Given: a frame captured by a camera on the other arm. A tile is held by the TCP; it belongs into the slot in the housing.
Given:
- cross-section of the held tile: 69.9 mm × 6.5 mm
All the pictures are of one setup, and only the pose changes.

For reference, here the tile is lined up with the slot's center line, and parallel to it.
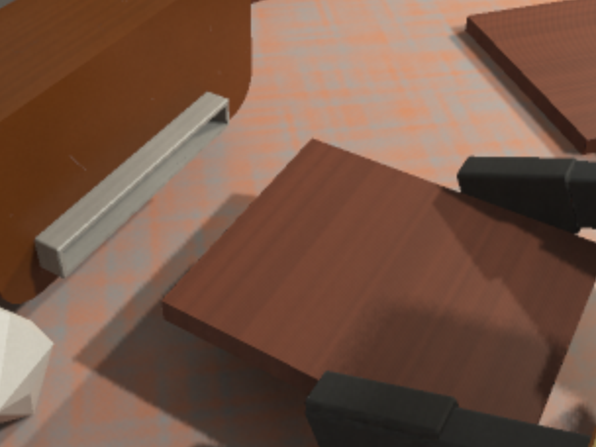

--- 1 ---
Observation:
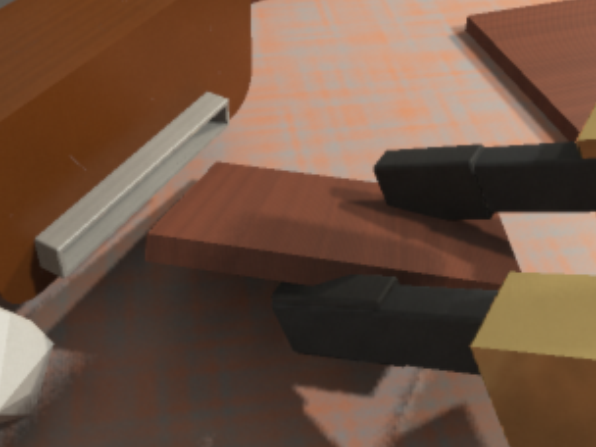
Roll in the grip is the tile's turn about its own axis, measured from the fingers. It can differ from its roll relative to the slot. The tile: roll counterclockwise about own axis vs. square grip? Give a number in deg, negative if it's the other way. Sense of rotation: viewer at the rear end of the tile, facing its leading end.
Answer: -26
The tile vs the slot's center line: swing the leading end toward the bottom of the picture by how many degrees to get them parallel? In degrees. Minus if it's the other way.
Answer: -15
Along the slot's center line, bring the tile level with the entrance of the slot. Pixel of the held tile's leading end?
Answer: [147, 187]
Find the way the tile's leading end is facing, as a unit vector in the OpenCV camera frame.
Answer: [-0.98, -0.13, 0.13]

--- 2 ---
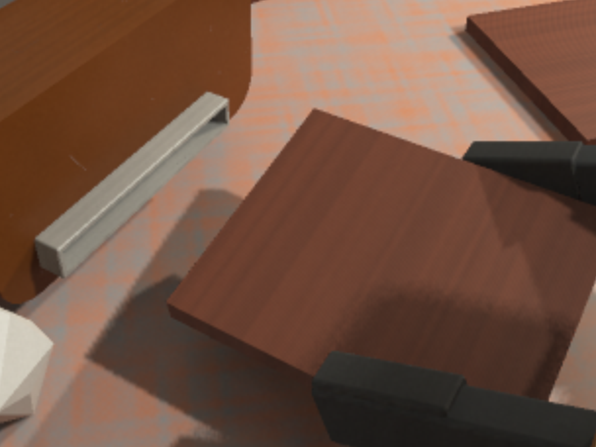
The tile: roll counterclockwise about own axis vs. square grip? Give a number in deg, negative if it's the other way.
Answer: 10
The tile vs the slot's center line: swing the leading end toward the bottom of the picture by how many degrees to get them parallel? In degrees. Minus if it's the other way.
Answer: 0
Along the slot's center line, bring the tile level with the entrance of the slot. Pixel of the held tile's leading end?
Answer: [156, 165]
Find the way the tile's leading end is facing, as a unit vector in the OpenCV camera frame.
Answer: [-0.85, -0.32, 0.41]

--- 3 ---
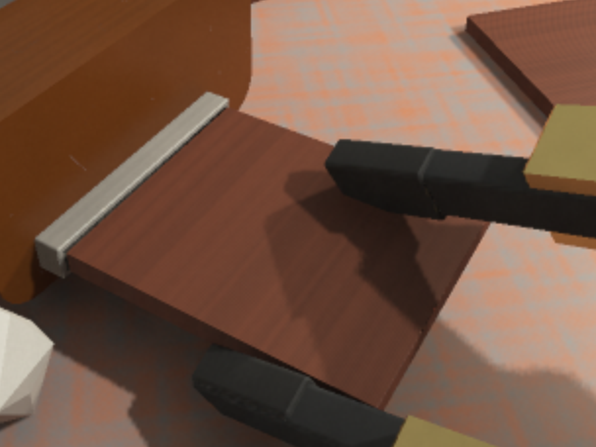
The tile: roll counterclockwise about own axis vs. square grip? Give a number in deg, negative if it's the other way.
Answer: -18
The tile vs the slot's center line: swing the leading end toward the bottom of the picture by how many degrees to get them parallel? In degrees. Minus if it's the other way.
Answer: 0
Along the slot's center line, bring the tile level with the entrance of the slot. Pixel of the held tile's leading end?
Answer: [154, 180]
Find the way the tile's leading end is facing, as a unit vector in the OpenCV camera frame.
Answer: [-0.85, -0.32, 0.41]

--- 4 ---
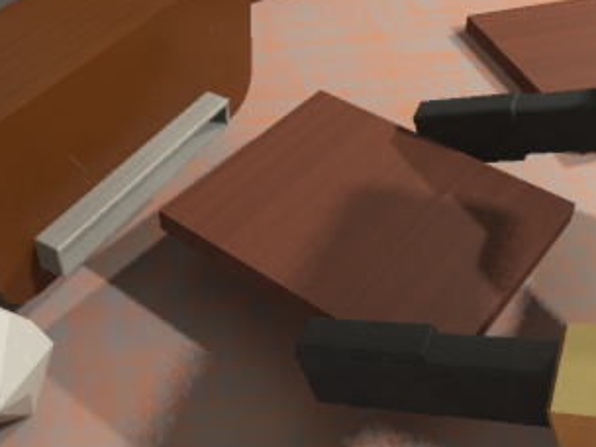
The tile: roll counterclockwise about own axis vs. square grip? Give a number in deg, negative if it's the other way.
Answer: 0
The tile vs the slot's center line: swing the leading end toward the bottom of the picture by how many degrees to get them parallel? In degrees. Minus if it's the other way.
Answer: 6
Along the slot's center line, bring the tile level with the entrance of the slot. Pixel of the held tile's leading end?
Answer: [205, 137]
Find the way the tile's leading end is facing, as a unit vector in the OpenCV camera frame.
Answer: [-0.78, -0.39, 0.49]

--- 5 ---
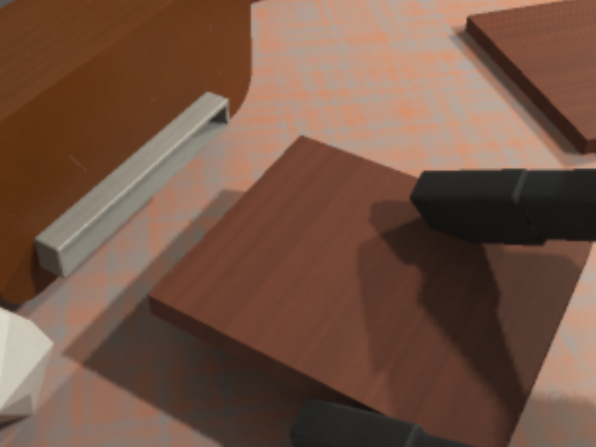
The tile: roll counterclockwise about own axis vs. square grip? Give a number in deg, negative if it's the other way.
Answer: -15
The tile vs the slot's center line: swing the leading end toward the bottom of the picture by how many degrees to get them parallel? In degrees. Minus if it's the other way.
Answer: 0
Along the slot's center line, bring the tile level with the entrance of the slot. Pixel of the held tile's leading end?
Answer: [154, 181]
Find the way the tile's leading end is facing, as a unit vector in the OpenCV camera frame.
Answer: [-0.85, -0.33, 0.41]

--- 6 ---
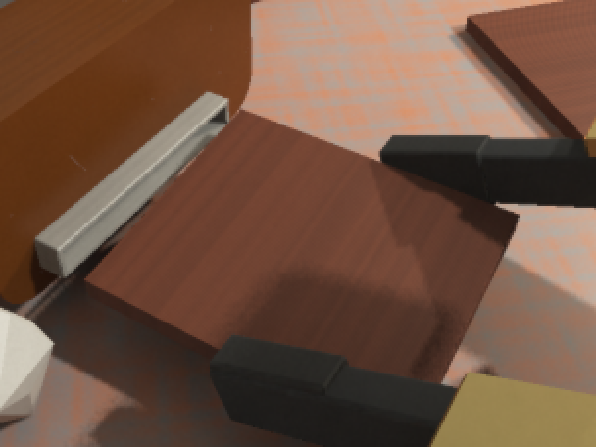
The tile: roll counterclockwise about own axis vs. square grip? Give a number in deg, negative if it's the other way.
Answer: 5
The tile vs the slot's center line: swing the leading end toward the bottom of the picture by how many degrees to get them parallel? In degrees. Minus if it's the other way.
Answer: 0
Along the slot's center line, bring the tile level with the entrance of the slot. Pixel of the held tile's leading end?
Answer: [147, 183]
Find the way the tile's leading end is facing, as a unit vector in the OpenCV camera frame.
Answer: [-0.86, -0.34, 0.37]

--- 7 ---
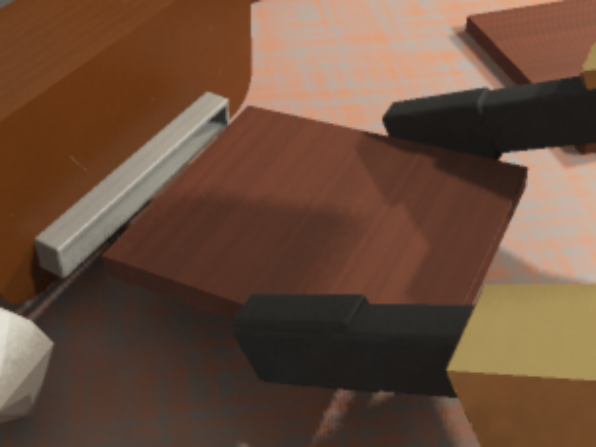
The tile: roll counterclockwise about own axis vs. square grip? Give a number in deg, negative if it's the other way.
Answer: 0
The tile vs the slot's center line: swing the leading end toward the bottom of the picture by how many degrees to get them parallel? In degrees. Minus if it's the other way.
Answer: -6
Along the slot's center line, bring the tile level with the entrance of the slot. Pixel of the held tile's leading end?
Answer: [161, 171]
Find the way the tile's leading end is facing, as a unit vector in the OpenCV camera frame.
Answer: [-0.87, -0.21, 0.44]
